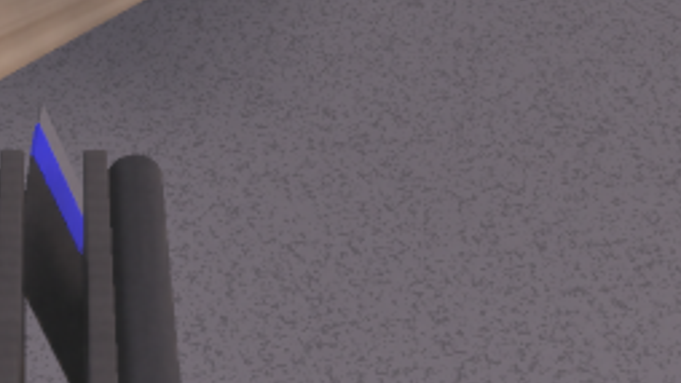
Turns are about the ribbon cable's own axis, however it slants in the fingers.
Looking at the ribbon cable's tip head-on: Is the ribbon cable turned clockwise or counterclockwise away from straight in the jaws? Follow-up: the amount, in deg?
Clockwise, 23°
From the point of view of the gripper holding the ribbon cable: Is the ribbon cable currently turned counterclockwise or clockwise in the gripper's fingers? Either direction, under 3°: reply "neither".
Counterclockwise
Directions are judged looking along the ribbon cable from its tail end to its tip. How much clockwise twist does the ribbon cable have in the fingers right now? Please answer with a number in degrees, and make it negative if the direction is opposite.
-23
